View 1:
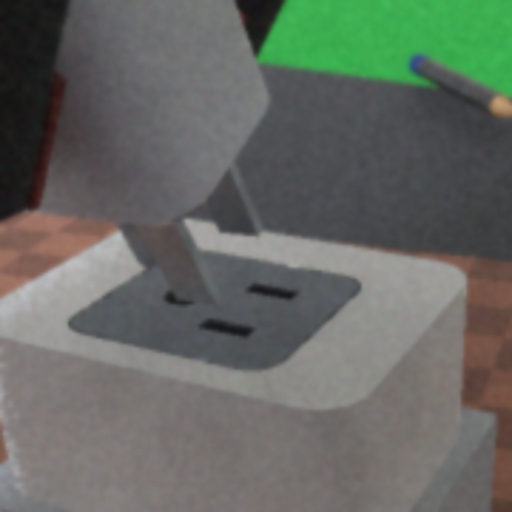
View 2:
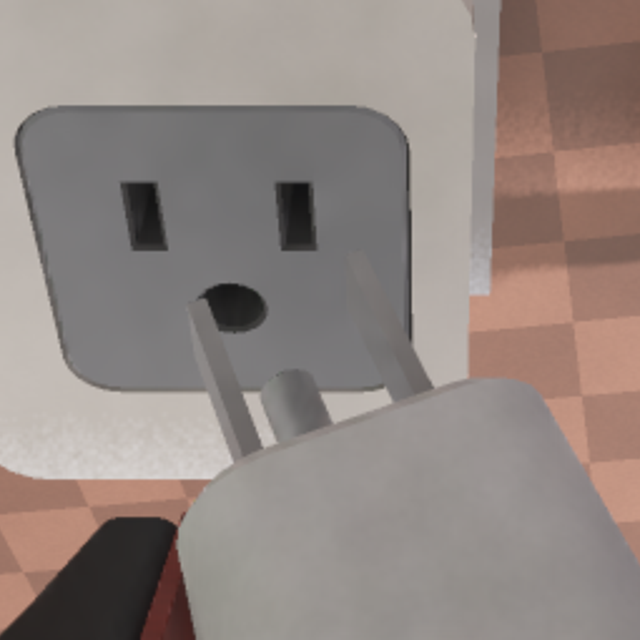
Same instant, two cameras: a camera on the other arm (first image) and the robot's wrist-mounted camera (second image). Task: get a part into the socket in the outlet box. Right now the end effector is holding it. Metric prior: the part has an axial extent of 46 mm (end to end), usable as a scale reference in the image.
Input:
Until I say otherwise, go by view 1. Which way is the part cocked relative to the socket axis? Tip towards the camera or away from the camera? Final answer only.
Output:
away
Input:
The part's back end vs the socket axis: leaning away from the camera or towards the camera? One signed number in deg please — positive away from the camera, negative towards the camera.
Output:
-17
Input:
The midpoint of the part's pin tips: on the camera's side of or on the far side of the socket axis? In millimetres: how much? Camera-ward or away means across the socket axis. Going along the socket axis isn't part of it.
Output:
4.2 mm to the camera's side
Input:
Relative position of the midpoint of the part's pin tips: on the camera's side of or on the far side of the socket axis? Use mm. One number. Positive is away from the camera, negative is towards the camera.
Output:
-4.2
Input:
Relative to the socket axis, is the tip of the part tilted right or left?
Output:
right
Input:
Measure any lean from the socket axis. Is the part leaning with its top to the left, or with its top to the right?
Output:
Top to the left
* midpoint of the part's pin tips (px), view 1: (190, 261)
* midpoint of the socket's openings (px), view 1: (219, 302)
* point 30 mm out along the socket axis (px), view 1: (199, 92)
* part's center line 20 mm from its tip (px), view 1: (129, 143)
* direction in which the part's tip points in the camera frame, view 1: [0.23, 0.61, 0.76]
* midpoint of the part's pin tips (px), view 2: (281, 340)
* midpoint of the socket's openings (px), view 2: (225, 260)
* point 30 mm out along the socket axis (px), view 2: (172, 577)
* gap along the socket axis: 8.5 mm
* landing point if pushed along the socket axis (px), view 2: (289, 264)
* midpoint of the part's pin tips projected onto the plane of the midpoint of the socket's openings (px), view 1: (196, 318)
